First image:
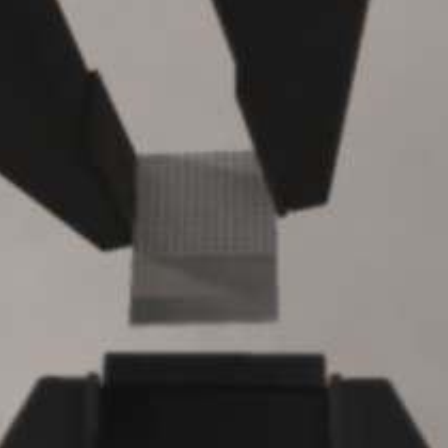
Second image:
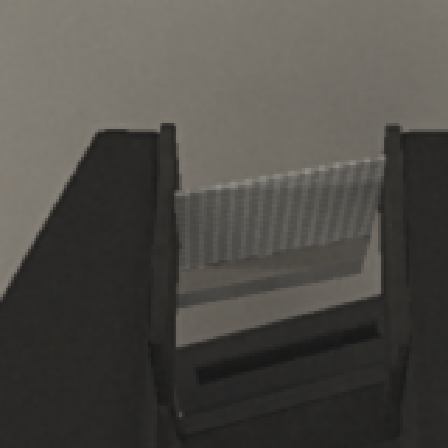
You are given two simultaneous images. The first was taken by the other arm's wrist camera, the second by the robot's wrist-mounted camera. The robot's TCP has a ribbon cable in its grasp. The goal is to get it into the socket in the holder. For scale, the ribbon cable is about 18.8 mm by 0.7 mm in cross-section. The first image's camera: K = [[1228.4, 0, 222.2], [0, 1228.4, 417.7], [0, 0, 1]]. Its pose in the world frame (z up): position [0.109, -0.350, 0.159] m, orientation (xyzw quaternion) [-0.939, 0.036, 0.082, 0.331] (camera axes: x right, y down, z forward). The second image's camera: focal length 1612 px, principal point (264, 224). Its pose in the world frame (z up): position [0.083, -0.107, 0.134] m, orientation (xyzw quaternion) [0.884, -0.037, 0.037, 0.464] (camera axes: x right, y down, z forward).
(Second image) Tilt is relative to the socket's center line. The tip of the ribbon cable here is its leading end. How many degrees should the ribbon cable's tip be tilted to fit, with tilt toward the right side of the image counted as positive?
2°
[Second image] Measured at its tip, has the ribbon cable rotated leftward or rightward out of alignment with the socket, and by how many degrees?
Leftward, 2°
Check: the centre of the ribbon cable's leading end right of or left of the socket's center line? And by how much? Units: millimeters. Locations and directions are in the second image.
left, 2.3 mm
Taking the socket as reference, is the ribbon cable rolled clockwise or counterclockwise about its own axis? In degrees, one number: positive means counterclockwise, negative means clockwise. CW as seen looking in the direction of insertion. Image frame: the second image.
-4
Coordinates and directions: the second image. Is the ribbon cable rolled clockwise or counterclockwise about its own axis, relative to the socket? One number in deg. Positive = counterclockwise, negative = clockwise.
-4
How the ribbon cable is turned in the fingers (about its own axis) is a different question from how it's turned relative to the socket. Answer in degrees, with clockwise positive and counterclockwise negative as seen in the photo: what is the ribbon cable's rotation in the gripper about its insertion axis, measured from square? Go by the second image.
-13°
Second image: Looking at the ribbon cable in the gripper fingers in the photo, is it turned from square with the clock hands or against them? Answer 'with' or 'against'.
against
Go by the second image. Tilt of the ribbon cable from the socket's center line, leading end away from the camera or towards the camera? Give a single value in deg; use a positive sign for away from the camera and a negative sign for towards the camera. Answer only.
7
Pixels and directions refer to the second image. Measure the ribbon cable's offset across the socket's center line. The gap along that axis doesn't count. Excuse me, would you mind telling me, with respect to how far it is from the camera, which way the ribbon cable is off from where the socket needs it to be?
Too far from the camera
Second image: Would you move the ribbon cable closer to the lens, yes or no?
Yes
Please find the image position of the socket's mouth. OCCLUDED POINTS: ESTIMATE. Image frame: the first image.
(214, 370)
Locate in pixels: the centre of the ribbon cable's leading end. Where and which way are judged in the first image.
(203, 323)
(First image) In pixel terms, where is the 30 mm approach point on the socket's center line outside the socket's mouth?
(215, 187)
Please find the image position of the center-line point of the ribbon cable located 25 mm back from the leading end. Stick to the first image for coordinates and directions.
(205, 164)
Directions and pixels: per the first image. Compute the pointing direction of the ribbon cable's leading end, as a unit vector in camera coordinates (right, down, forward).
[0.00, 0.89, -0.45]
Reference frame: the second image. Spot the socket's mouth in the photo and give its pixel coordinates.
(289, 351)
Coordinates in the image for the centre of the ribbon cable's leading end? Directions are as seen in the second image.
(268, 288)
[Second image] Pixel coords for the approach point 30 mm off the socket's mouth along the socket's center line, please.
(296, 206)
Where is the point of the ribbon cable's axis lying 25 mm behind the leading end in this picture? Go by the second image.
(282, 184)
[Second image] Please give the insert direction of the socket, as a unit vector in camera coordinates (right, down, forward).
[-0.01, 0.50, 0.87]
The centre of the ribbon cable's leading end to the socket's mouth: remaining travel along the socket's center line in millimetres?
9.4 mm
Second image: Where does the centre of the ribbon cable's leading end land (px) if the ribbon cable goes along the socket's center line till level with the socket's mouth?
(267, 329)
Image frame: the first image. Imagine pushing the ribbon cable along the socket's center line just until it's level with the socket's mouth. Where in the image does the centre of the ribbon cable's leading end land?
(202, 385)
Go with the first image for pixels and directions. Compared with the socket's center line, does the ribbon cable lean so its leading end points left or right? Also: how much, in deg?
0°
